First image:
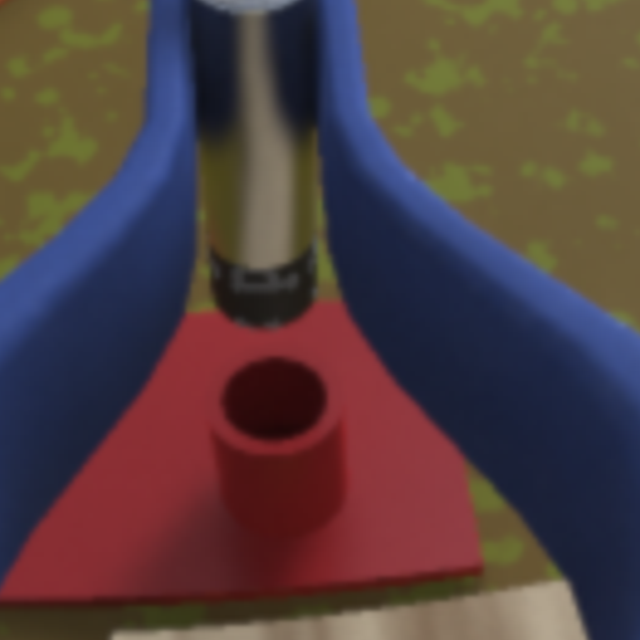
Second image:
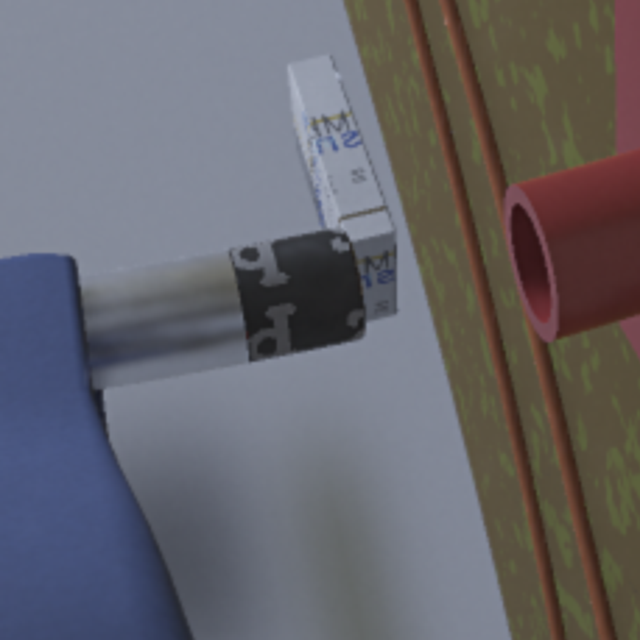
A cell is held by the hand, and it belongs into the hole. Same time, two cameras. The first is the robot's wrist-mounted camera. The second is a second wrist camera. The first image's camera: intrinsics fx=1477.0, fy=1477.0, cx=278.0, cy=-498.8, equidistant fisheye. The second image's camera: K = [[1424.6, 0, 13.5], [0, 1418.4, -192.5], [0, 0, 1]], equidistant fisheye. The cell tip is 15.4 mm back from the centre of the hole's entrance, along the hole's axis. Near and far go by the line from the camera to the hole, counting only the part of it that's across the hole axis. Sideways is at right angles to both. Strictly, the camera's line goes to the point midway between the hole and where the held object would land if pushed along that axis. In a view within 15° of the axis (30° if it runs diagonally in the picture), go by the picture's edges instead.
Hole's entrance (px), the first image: [274, 398]
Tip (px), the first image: [264, 291]
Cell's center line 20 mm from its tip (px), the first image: [258, 162]
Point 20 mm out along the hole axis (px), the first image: [261, 291]
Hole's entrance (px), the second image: [530, 263]
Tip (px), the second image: [354, 282]
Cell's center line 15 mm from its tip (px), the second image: [188, 315]
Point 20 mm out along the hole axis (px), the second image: [312, 320]
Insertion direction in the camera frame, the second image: [0.98, -0.22, -0.04]
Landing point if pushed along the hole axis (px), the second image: [518, 239]
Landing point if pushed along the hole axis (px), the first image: [273, 373]
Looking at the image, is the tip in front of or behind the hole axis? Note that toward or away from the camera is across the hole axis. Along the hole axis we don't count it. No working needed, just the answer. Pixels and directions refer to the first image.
Behind
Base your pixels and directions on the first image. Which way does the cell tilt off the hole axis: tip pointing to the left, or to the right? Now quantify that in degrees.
2.2° left
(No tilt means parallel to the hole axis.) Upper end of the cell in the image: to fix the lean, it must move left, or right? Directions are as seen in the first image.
left
